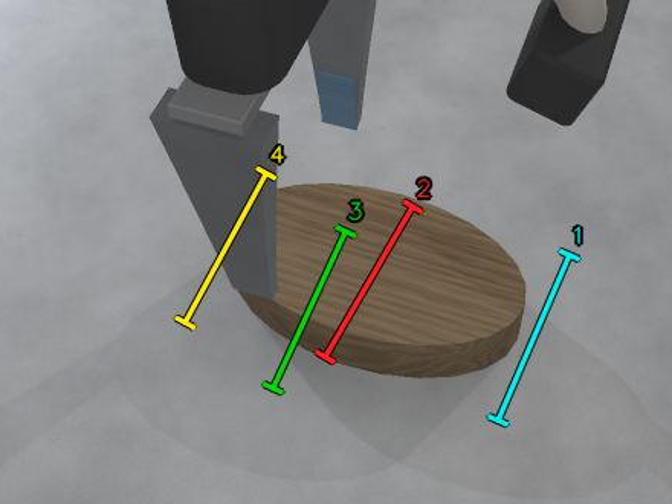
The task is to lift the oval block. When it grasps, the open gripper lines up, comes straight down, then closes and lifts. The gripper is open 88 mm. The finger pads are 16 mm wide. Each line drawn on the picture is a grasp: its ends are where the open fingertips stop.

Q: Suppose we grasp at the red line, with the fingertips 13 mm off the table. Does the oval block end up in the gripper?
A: Yes
